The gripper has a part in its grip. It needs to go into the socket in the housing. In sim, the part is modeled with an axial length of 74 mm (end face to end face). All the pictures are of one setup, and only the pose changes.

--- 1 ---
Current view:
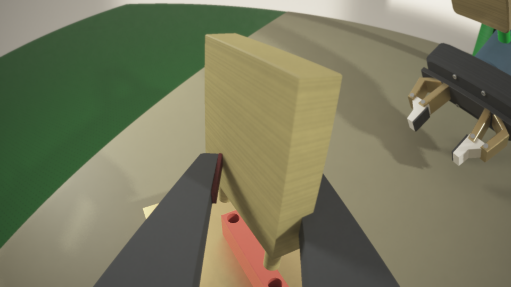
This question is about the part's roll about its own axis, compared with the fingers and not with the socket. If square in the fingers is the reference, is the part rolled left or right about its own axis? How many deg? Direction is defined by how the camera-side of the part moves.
Right, 30 deg
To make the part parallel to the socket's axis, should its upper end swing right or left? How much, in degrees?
Left, 2 deg
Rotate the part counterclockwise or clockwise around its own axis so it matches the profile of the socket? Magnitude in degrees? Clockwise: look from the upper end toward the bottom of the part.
0 deg
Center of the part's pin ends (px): (245, 229)
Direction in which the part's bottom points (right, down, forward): [-0.07, 0.87, 0.49]

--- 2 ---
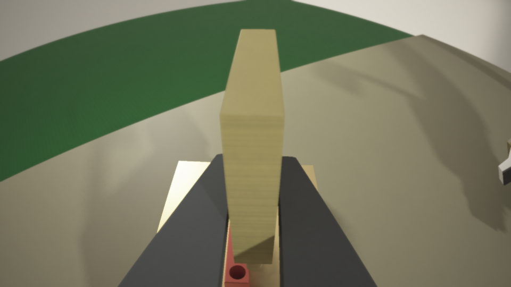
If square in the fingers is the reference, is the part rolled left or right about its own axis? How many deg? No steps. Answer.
0 deg
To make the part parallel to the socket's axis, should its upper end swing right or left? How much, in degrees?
Right, 2 deg
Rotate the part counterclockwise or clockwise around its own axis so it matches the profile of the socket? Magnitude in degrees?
Counterclockwise, 1 deg
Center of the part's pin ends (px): (255, 222)
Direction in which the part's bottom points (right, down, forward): [0.00, 0.78, 0.62]

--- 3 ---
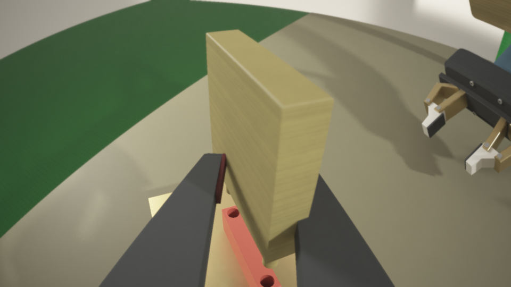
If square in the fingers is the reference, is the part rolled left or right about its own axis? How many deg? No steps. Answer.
Right, 25 deg
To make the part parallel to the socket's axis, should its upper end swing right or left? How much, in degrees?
0 deg
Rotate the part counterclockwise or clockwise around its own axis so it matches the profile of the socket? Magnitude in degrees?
0 deg
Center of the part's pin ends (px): (249, 223)
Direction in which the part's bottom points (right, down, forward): [-0.03, 0.80, 0.60]

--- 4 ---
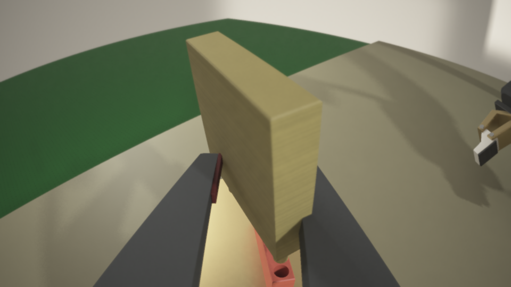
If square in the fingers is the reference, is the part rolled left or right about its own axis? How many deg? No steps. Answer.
Right, 30 deg
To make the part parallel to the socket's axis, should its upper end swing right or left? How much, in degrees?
Right, 5 deg
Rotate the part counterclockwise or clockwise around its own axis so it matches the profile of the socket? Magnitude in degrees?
Clockwise, 19 deg
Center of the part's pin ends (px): (255, 220)
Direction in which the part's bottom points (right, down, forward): [0.07, 0.76, 0.65]

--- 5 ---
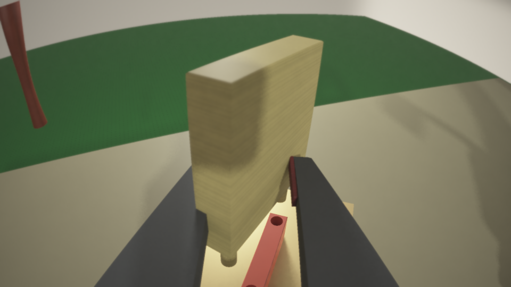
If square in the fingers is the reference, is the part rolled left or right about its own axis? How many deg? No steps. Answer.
Left, 29 deg
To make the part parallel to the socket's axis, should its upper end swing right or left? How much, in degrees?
Left, 1 deg
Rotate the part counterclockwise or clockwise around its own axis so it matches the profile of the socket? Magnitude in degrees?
Counterclockwise, 13 deg
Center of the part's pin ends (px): (256, 227)
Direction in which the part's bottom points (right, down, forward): [-0.05, 0.84, 0.54]
